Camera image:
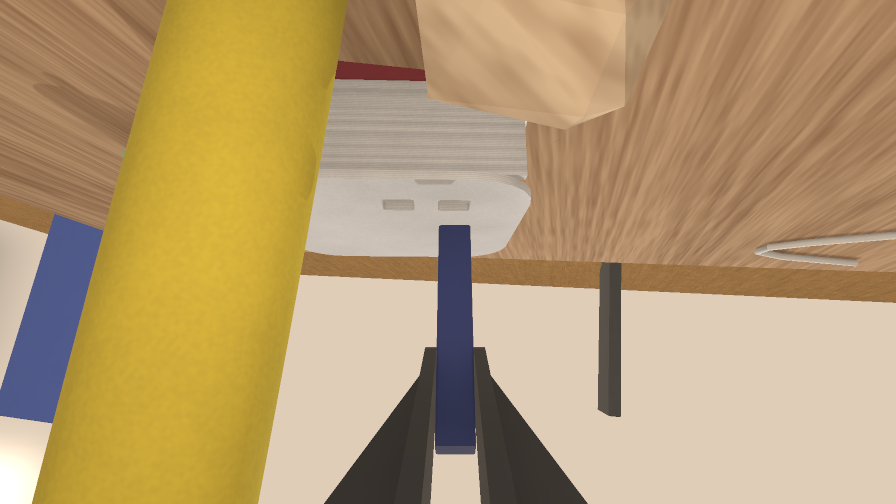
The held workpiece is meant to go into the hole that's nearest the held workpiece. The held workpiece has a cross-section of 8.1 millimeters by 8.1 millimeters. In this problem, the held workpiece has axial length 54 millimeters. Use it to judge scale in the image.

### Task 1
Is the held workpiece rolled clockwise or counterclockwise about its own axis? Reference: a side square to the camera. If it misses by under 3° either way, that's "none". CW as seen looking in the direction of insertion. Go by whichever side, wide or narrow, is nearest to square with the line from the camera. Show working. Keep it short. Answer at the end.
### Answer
Across its tip, its midline runs from (439, 234) to (470, 234)
Square to the camera, that would run from (439, 234) to (470, 234)
So it's rolled about 0°
So: none

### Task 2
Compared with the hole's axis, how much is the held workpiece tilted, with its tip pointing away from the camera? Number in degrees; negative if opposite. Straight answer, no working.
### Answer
19

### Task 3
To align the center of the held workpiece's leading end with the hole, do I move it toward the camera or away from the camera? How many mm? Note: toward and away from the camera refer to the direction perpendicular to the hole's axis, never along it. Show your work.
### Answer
Tip at (454, 234), hole at (453, 205)
Gap along the axis ≈ 8.9 mm
Pushed straight in, it lands at (454, 202)
Its miss has a component of 3.6 px toward the camera
Scale that way ≈ 1.27 px/mm
Offset = 3.6 / 1.27 = 2.8 mm
So: Away, 2.8 mm

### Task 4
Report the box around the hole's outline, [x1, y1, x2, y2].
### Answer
[437, 199, 471, 211]

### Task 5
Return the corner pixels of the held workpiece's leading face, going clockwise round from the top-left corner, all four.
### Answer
(438, 224), (470, 224), (469, 242), (439, 243)

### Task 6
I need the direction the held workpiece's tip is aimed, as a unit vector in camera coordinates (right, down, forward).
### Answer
[0.00, -0.83, 0.55]
